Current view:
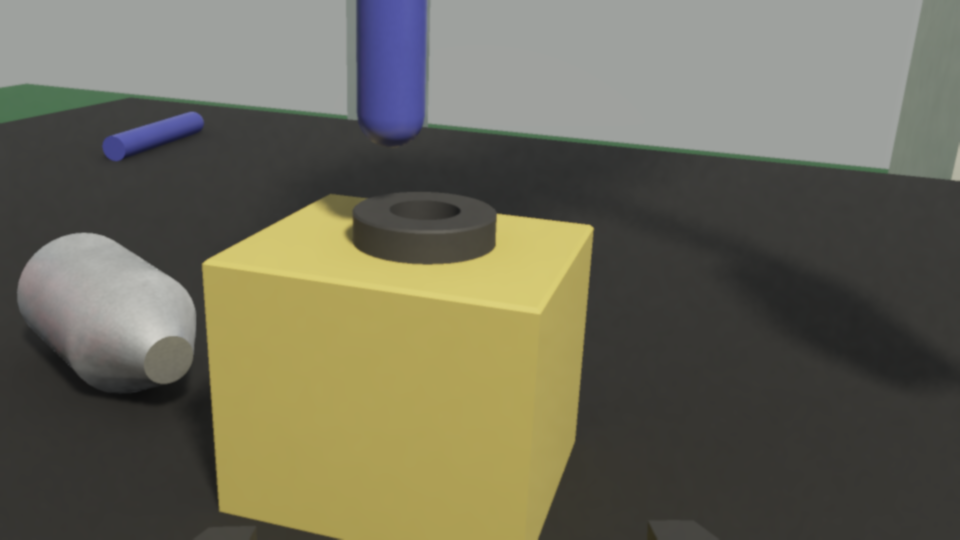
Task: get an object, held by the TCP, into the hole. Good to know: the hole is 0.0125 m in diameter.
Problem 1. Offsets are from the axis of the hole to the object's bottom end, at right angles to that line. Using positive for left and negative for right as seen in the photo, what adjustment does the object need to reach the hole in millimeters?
-6.0 mm
